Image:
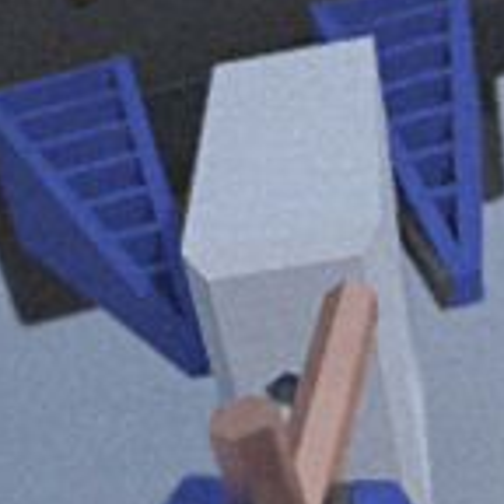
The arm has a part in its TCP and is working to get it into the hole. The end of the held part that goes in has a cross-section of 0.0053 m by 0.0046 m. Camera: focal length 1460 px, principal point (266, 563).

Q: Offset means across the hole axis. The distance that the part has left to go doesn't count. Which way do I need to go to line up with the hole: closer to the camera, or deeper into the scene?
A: Deeper into the scene.
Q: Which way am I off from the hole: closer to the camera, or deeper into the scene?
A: Closer to the camera.
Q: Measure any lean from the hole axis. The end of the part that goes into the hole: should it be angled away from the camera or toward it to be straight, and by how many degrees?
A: Away from the camera, 2°
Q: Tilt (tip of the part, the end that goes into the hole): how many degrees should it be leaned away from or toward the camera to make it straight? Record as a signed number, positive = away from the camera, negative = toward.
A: 2°
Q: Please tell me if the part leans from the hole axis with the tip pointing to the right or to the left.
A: right
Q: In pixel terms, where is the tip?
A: (352, 301)
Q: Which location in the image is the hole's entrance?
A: (291, 396)
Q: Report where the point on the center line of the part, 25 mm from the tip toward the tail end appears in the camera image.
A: (309, 465)
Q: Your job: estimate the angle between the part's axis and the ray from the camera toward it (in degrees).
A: 32°
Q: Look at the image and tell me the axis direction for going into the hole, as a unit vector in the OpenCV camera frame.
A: [0.04, -0.63, 0.78]
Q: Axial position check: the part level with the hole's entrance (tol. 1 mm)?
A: no
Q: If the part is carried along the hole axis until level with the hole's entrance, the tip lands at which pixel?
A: (352, 252)
